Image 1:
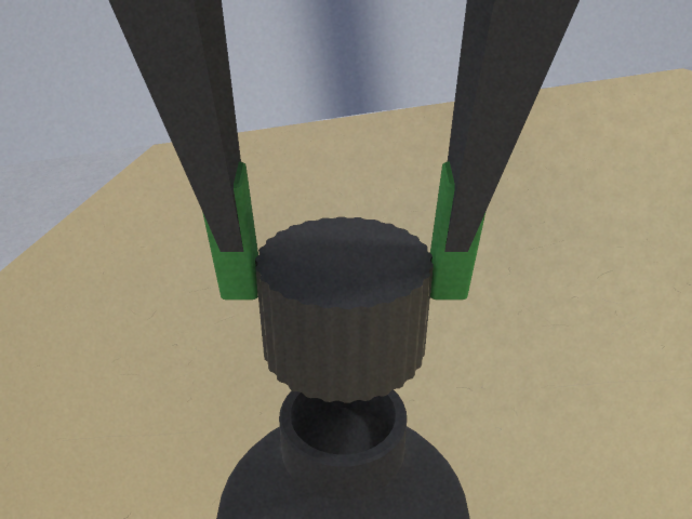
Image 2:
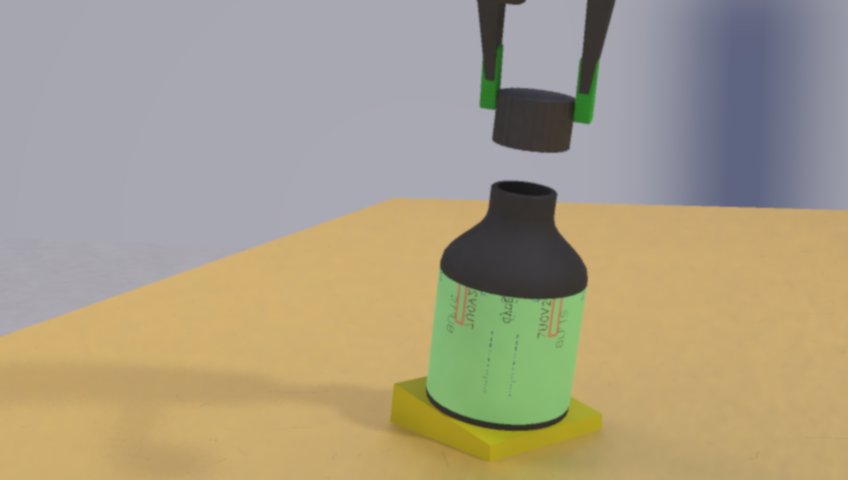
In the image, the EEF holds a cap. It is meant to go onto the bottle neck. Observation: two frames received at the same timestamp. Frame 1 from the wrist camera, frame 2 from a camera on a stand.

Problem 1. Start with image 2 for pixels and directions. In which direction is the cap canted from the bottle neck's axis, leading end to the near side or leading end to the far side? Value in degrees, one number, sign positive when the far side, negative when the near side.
0.0
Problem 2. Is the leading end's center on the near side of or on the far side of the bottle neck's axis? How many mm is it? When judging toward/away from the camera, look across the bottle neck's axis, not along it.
0 mm
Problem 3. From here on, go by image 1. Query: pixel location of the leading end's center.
(344, 344)
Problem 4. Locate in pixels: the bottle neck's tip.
(343, 412)
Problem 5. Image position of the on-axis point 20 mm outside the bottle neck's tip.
(343, 356)
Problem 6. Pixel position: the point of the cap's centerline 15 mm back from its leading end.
(344, 295)
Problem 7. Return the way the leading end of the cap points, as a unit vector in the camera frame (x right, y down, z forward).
[0.00, 0.85, 0.53]
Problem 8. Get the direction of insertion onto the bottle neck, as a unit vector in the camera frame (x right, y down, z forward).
[0.00, 0.85, 0.53]
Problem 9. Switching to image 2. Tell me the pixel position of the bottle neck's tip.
(524, 188)
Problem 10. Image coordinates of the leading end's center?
(530, 144)
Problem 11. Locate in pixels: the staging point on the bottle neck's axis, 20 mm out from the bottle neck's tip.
(529, 151)
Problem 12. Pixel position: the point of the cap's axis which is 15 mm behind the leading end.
(534, 115)
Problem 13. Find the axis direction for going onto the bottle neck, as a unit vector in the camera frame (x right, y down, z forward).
[-0.10, 0.95, 0.28]
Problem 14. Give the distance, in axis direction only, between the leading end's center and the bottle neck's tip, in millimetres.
24
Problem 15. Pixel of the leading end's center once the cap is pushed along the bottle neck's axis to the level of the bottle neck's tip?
(524, 188)
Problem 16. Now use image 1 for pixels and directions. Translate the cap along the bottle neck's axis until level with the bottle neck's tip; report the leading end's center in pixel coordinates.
(344, 412)
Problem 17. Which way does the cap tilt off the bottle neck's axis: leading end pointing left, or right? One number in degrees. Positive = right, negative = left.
0.0
